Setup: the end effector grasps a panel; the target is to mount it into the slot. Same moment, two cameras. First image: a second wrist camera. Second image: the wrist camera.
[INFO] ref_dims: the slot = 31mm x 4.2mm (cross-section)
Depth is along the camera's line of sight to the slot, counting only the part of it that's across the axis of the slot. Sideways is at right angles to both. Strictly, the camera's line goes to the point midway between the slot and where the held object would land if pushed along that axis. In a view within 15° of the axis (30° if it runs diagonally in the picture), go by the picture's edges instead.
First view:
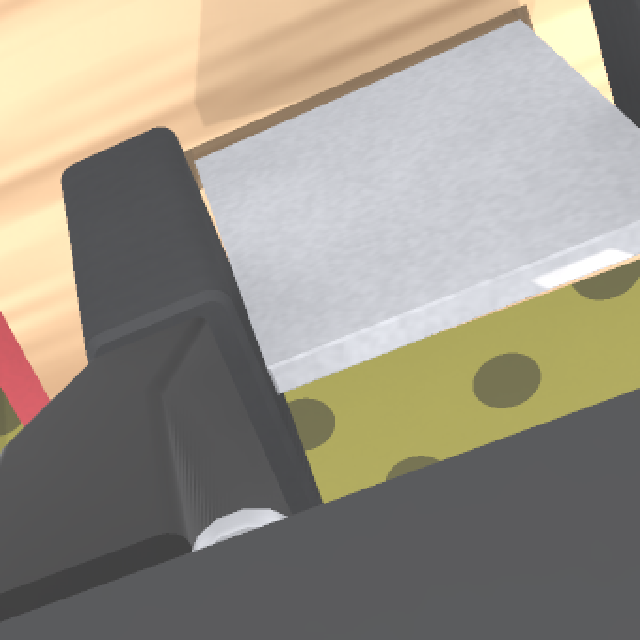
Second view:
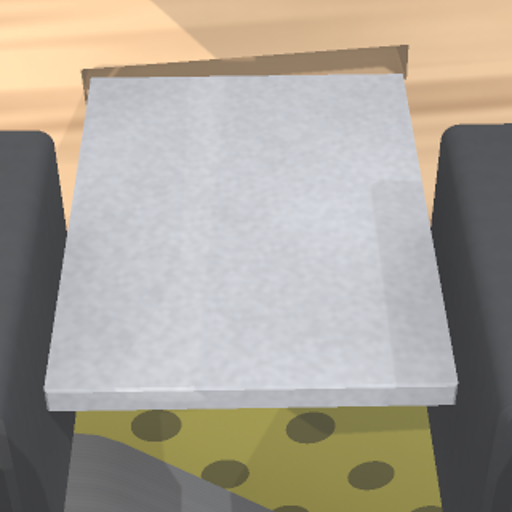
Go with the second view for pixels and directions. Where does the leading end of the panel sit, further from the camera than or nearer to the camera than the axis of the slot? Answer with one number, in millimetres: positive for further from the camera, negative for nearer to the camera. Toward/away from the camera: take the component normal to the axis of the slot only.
0.3
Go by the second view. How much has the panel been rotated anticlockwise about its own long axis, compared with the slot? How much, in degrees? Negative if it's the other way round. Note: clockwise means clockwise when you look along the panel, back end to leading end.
-1
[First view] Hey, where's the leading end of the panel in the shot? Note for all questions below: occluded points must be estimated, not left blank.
(356, 103)
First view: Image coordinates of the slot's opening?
(354, 101)
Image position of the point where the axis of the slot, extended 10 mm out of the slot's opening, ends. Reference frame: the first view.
(373, 147)
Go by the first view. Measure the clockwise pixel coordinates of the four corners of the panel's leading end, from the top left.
(193, 160), (519, 18), (526, 43), (203, 183)
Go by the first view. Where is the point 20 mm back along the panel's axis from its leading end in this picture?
(415, 194)
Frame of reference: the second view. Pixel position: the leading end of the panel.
(247, 85)
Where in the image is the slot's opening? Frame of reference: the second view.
(246, 74)
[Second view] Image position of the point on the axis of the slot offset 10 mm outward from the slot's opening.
(255, 140)
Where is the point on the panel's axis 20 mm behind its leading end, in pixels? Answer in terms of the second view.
(249, 230)
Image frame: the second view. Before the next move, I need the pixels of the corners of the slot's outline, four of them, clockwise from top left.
(80, 69), (408, 44), (406, 80), (85, 104)
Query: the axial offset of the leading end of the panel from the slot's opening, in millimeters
1.2
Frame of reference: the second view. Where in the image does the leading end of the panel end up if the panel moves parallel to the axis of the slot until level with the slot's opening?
(246, 77)
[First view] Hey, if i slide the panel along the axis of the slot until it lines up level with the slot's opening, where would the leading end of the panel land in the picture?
(354, 98)
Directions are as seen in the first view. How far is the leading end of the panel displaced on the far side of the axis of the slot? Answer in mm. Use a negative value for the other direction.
-0.3
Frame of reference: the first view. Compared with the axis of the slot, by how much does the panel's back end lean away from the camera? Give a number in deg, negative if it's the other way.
0
